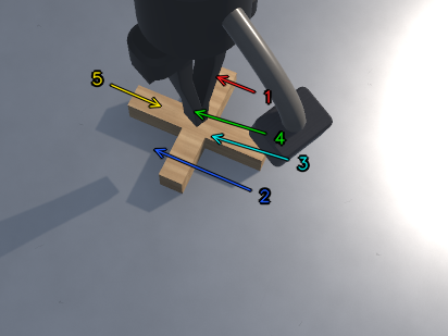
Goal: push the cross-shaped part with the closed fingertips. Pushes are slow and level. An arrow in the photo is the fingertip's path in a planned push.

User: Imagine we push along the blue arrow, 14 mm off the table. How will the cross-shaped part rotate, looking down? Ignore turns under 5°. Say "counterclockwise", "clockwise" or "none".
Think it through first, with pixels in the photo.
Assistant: The push goes from (250, 190) to (155, 150).
In the photo, it goes mostly left.
The center of mass is at (198, 127).
The push's line passes below the center of mass.
Pushing left, below the center of mass, turns it clockwise.
Answer: clockwise
